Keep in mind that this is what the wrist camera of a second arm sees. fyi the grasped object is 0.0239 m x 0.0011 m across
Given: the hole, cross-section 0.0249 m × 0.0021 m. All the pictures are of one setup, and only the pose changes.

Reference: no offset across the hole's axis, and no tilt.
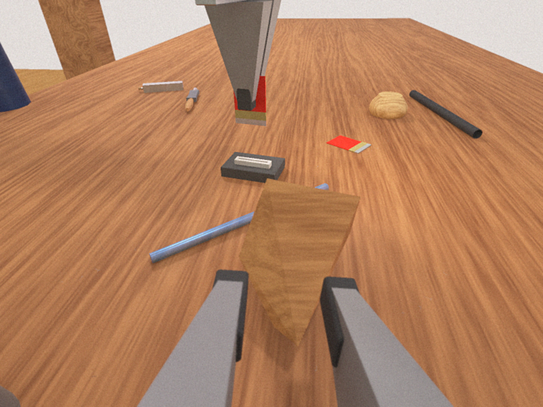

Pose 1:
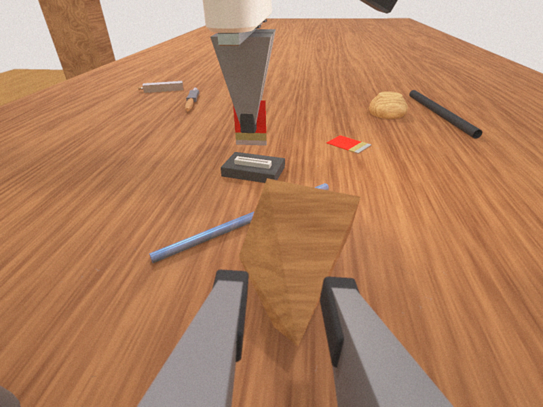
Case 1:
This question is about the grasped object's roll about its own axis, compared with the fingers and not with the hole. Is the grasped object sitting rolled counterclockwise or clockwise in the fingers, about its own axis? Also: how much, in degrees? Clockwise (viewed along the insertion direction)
0.0°
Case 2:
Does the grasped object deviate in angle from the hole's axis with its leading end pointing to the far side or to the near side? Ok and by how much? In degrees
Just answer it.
0.0°
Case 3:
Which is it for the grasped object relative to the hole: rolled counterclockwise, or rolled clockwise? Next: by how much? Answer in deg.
11.8° counterclockwise
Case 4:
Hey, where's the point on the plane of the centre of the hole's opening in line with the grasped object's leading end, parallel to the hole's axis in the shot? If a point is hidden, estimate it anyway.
(252, 158)
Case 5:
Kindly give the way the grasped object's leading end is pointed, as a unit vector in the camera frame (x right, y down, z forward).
[0.01, 0.82, 0.57]

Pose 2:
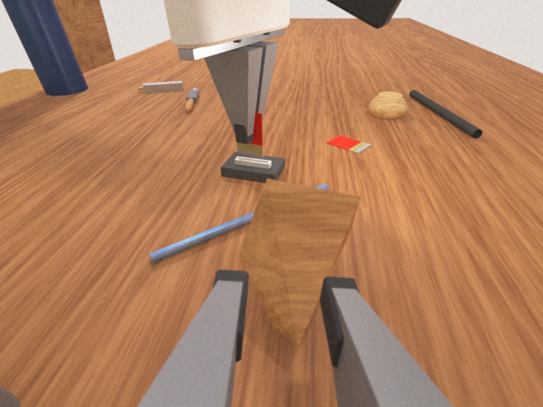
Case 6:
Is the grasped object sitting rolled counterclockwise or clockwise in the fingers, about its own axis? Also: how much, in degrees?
2.0° clockwise
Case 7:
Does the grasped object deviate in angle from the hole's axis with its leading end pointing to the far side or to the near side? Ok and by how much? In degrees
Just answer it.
1.6° to the near side
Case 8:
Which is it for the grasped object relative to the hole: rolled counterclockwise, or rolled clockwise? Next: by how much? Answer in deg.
14.7° clockwise
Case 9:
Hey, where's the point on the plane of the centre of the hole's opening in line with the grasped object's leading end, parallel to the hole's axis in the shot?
(250, 160)
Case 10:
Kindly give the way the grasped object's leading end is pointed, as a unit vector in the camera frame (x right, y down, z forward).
[0.00, 0.84, 0.54]

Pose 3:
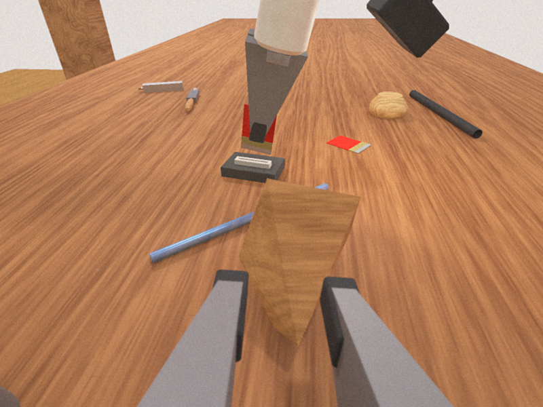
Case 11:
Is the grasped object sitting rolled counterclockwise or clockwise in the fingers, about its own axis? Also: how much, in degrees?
12.5° clockwise
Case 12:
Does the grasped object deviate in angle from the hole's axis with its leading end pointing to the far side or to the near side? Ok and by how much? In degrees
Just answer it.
6.0° to the far side
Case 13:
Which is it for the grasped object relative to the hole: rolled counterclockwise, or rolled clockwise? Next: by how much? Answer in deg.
3.9° counterclockwise
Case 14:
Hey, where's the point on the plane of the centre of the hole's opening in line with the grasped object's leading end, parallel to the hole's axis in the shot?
(256, 163)
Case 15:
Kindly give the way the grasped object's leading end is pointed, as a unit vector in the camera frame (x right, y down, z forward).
[-0.13, 0.76, 0.64]

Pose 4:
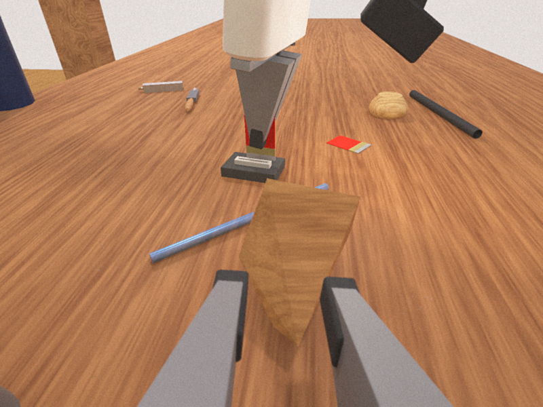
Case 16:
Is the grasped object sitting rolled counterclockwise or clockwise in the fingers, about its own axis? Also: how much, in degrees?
0.0°
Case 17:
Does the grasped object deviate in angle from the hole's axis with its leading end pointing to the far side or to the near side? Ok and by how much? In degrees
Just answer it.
0.3° to the far side
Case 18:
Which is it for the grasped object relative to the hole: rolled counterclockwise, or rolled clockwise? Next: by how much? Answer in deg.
0.2° clockwise
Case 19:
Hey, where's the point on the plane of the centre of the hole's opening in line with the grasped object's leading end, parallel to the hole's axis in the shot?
(260, 158)
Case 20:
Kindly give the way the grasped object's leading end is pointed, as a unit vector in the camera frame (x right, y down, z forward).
[0.01, 0.82, 0.57]

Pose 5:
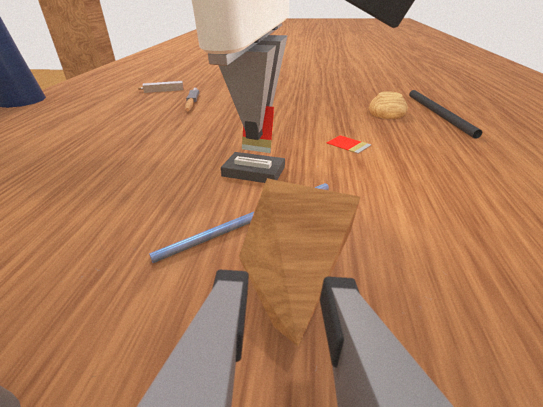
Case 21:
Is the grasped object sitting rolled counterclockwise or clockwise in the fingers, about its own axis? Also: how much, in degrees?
0.1° clockwise
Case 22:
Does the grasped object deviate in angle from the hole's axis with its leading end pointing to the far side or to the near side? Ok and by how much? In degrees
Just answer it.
14.6° to the near side
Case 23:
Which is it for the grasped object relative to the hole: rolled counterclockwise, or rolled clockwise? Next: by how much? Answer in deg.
1.1° clockwise
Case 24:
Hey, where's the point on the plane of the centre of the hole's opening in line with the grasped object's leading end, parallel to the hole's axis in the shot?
(256, 158)
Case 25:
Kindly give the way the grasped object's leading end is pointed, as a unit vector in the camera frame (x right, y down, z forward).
[-0.08, 0.94, 0.33]

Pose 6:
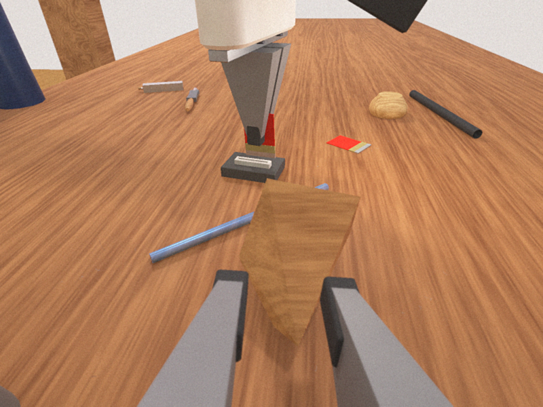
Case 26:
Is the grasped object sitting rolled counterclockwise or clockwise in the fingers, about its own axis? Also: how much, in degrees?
1.5° counterclockwise
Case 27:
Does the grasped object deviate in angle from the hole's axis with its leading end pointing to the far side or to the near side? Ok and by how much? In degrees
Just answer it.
1.1° to the far side
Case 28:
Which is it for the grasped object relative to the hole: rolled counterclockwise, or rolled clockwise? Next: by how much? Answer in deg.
1.1° clockwise
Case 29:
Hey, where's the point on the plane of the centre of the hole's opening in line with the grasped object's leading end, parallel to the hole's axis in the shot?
(260, 161)
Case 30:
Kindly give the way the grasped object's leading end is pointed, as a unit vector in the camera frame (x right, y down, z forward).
[0.04, 0.81, 0.58]
